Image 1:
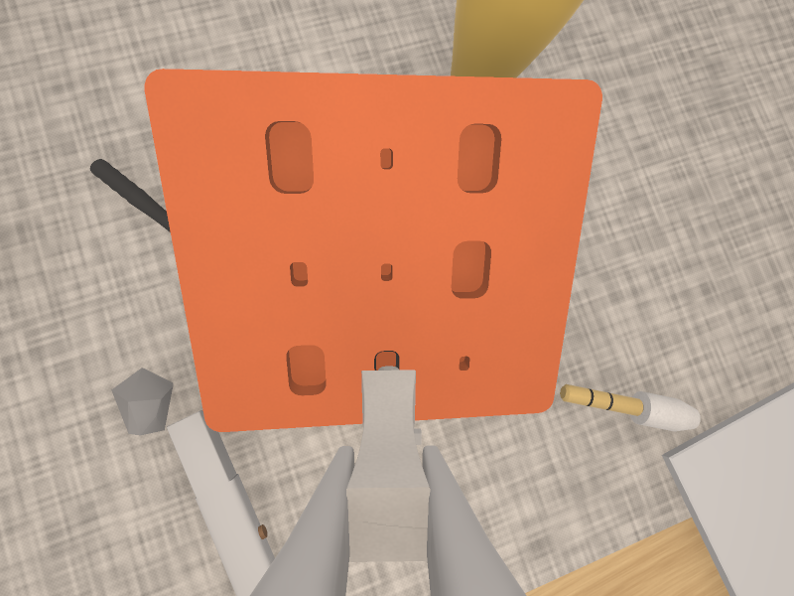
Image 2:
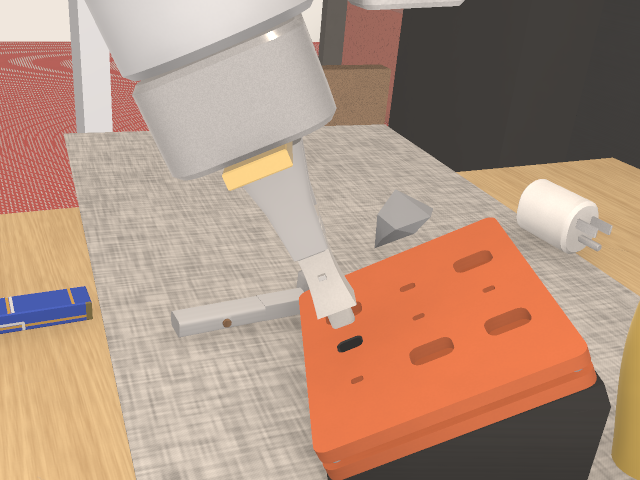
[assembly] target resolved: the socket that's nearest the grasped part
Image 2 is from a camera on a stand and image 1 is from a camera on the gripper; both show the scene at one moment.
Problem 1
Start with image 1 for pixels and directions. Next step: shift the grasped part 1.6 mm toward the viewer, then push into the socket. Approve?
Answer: No. That move goes the wrong way. Swing the grasped part's rear end 5° to the right and 2° away from the viewer, pivoting on its tip. Shift the grasped part 1.6 mm away from the viewer. Then push it straight in.
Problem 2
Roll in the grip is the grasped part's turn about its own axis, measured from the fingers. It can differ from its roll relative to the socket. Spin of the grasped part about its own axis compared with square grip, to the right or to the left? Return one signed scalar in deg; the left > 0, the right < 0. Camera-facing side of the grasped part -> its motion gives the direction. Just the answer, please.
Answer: 0
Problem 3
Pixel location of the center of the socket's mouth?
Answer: (387, 367)
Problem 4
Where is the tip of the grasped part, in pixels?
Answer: (388, 381)
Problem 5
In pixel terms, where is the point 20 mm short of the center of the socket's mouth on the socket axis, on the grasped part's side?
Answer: (393, 404)
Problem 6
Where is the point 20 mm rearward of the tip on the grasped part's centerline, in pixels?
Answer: (388, 423)
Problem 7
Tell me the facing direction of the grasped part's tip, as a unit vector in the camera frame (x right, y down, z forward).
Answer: [-0.02, -0.32, 0.95]
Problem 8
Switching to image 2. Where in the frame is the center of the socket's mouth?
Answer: (349, 343)
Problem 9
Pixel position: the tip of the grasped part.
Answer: (343, 322)
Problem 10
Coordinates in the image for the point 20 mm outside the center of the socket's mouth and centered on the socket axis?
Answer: (331, 307)
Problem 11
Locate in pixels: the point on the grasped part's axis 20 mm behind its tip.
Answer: (326, 281)
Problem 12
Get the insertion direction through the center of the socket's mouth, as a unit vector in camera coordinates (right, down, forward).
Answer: [0.39, 0.81, 0.43]
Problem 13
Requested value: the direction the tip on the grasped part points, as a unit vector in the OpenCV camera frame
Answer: [0.36, 0.86, 0.36]
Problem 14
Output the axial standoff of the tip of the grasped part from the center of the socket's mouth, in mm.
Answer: 10.8
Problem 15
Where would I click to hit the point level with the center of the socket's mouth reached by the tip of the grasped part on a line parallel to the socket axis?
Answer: (353, 342)
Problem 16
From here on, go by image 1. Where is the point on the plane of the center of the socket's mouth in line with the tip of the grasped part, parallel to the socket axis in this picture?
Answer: (385, 362)
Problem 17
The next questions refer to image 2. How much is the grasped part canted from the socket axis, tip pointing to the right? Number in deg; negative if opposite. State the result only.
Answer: -2
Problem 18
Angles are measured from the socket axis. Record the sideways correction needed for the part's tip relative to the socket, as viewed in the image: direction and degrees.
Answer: Right, 2°
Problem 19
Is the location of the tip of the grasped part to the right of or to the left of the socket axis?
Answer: right
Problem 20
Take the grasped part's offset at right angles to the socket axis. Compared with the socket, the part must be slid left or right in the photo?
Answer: Left
